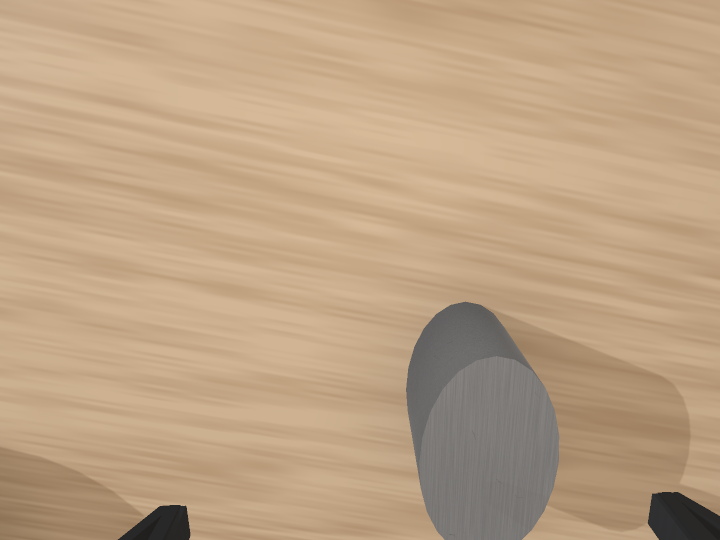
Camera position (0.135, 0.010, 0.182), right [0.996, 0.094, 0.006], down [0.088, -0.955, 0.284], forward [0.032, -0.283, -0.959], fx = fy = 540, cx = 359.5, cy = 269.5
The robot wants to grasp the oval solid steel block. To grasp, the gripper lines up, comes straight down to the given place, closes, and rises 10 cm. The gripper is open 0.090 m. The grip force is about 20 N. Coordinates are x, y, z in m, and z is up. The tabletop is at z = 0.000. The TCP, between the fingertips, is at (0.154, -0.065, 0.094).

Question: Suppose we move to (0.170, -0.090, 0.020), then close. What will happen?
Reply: It's held firmly, and lifts cleanly.

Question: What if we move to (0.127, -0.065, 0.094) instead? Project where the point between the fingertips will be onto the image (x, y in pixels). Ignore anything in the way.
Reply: (278, 503)

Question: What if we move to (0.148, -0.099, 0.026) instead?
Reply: (363, 452)
